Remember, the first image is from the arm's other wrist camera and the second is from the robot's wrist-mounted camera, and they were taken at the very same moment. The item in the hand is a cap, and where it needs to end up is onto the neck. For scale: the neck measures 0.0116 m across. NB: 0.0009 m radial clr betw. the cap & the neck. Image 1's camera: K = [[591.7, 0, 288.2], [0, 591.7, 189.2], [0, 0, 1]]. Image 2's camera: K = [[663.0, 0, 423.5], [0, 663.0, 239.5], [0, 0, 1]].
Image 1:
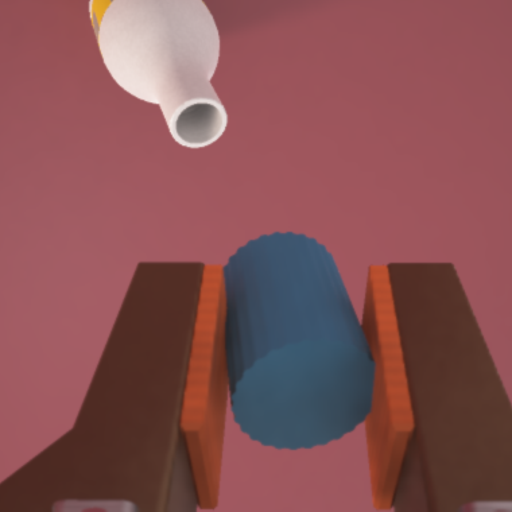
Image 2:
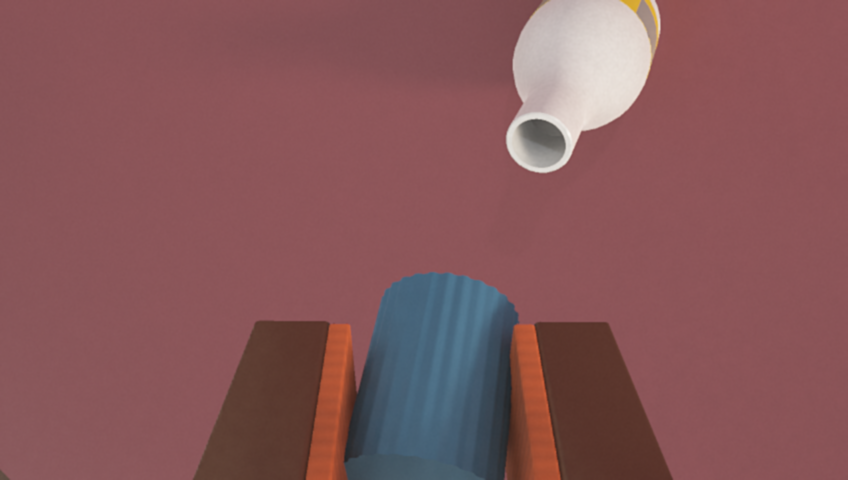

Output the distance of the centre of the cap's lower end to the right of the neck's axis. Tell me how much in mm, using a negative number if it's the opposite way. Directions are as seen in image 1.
0.5

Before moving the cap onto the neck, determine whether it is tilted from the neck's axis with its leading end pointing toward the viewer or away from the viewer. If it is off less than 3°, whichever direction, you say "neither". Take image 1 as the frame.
Away

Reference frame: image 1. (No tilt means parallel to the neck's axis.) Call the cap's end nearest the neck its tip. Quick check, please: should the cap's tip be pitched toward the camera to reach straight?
Yes

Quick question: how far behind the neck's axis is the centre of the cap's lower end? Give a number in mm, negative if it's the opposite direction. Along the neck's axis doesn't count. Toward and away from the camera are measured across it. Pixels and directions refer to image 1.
-0.3

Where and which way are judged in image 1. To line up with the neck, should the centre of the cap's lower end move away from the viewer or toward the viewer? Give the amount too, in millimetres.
0.3 mm away

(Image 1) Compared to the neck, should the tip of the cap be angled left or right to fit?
Left.

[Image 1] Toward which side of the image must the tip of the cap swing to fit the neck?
Left
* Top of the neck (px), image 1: (199,123)
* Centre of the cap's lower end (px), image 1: (279,282)
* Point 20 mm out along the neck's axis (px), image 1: (228,184)
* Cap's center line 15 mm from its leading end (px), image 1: (297,355)
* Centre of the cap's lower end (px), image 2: (449,314)
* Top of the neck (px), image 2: (538,143)
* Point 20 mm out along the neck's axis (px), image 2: (506,206)
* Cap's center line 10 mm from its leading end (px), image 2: (436,386)
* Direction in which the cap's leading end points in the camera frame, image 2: [0.17, -0.76, 0.62]
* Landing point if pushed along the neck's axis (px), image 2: (536,145)
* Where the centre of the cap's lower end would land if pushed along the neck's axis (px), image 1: (201,121)

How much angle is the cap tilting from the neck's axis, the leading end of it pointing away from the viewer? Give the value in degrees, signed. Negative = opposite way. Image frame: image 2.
-9

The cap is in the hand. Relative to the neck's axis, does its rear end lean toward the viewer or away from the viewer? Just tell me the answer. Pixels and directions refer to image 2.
Away
